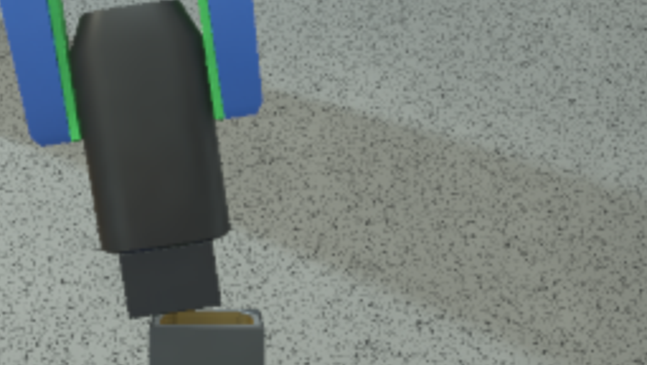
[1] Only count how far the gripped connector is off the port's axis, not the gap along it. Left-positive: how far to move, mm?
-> -5.1 mm
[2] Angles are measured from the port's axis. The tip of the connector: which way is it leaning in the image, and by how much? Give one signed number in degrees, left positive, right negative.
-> -8°
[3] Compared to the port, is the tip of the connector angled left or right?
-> Right.
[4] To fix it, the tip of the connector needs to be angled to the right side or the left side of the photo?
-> It needs to be angled to the left side.
